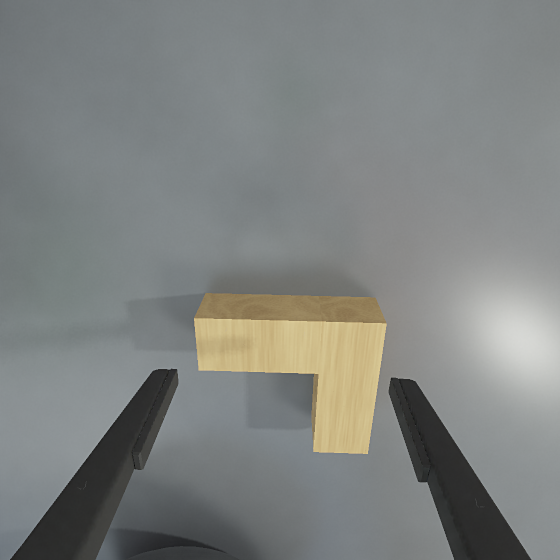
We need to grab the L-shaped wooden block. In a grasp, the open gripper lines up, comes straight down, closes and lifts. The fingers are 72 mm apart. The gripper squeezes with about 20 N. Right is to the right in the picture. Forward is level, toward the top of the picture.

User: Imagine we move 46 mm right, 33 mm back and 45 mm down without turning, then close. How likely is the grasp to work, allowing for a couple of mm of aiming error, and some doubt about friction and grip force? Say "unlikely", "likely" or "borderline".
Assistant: likely
